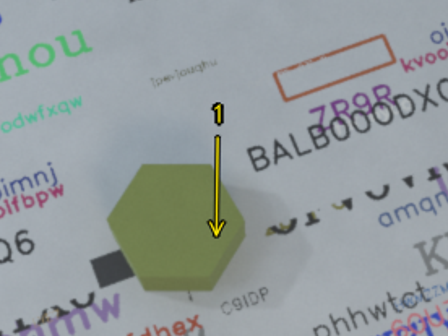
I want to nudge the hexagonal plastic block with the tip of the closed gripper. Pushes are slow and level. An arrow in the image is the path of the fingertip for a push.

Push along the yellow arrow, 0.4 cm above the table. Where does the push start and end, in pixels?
From (217, 136) to (216, 235)

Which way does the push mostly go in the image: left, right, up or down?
down

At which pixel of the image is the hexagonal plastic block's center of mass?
(177, 228)

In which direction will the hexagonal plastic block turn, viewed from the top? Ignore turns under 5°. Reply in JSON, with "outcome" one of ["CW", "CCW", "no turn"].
{"outcome": "CW"}
